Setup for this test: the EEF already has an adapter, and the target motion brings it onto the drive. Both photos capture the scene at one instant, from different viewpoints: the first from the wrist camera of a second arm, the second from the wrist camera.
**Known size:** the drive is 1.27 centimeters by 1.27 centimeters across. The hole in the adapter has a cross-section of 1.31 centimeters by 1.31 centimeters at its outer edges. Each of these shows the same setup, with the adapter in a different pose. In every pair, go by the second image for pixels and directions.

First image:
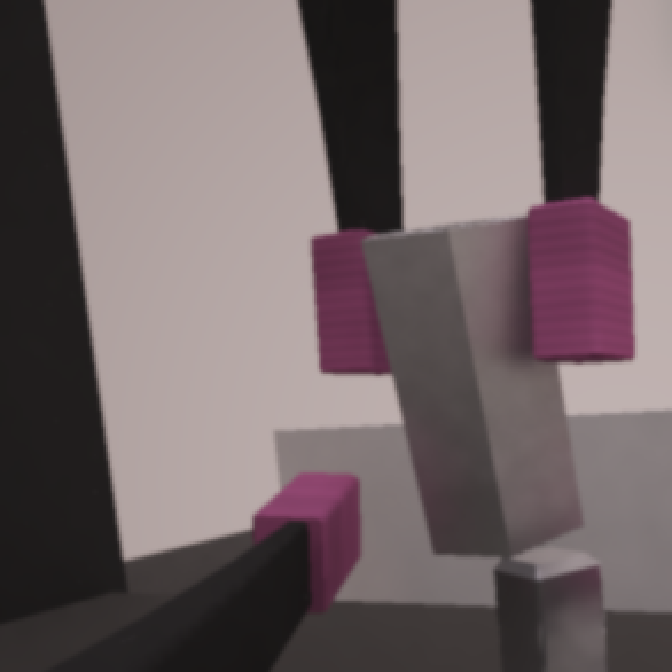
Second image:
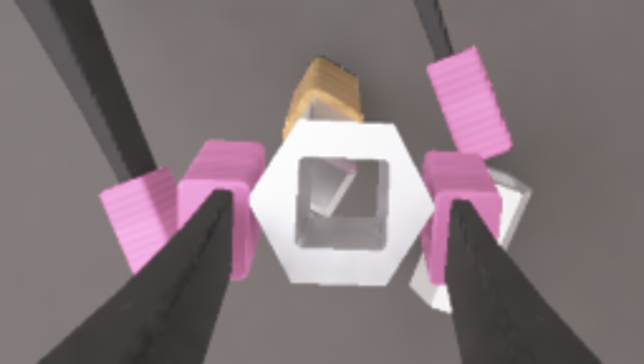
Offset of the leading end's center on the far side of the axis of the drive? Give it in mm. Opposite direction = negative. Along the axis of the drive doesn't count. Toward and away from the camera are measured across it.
-1.3

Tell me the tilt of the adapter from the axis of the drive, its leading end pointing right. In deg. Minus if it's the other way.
1

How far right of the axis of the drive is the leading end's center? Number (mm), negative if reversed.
5.6

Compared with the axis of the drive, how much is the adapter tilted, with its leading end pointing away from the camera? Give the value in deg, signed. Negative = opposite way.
14
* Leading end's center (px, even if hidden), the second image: (345, 183)
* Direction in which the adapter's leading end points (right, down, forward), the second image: [-0.08, -0.01, 1.00]
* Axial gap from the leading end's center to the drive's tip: 5.2 mm

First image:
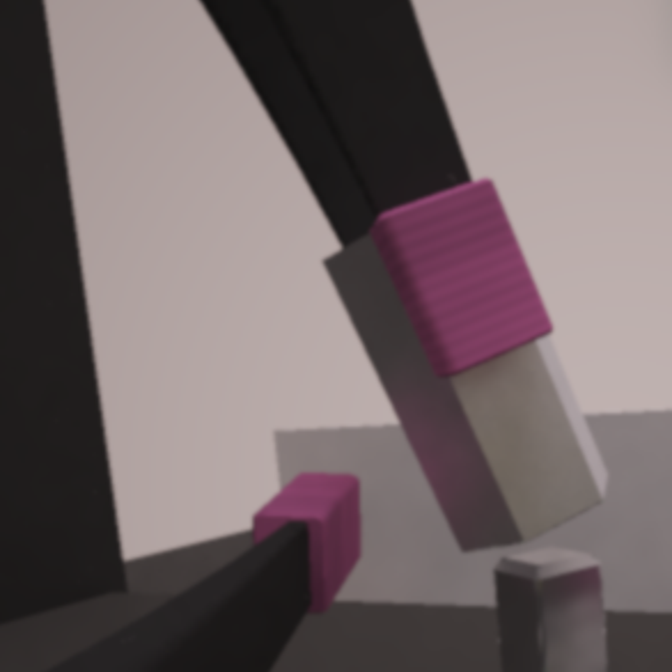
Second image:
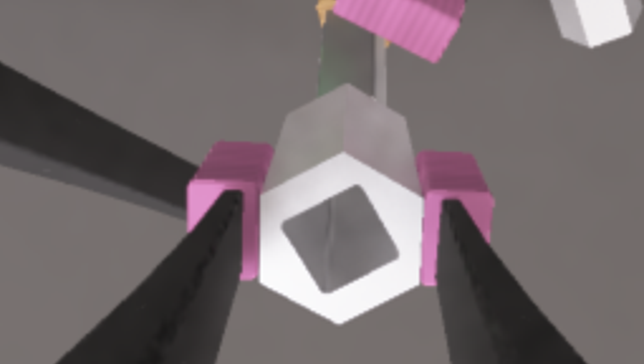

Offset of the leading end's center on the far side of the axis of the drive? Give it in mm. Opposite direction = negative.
-1.1

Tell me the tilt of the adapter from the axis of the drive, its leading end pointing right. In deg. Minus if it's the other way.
0

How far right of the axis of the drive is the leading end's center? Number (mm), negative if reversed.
-1.1

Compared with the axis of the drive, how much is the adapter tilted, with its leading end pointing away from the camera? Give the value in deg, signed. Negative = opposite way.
20
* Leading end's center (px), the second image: (345, 148)
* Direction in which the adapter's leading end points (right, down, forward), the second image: [-0.07, -0.28, 0.96]
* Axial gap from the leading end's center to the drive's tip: 7.0 mm
